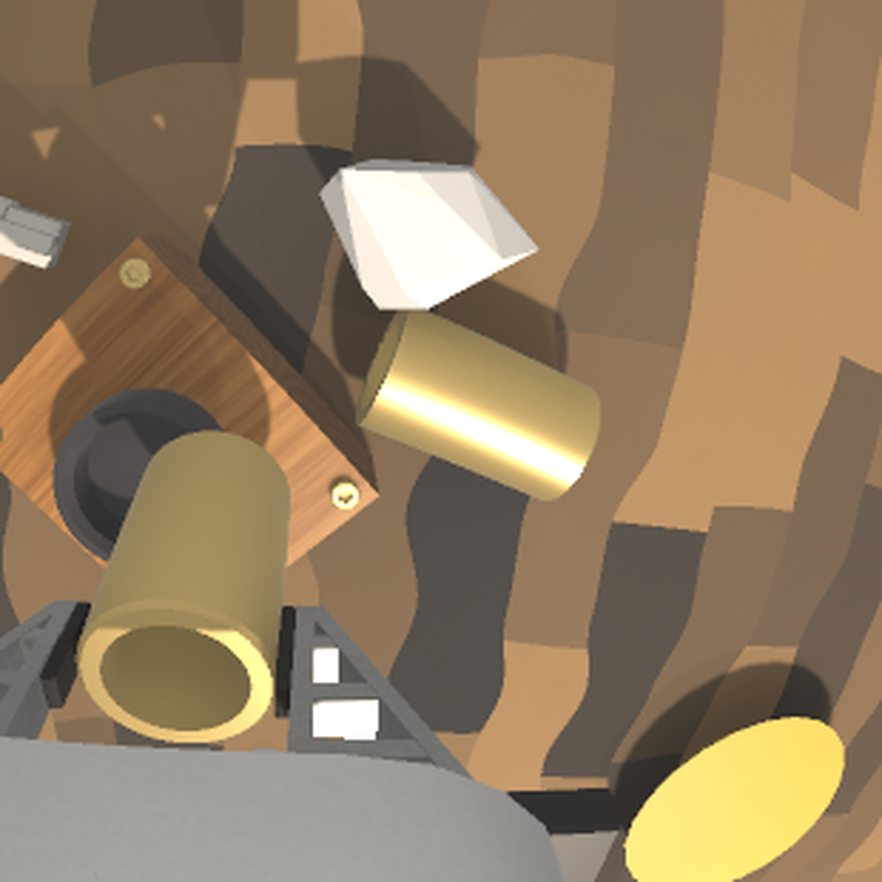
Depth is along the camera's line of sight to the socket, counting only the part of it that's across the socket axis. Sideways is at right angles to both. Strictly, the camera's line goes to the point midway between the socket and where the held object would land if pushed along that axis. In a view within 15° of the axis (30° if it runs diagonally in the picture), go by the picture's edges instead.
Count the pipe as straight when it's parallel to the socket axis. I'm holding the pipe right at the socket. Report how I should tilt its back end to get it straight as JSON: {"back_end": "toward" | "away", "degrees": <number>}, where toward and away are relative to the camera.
{"back_end": "toward", "degrees": 8}
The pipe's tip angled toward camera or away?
toward
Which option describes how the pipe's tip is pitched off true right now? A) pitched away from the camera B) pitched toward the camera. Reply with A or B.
B
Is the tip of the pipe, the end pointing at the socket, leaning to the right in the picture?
No
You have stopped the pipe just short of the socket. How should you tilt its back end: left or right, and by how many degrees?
Left, 5°
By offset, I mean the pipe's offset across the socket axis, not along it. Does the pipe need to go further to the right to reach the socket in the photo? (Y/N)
N
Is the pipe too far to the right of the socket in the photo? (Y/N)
Y
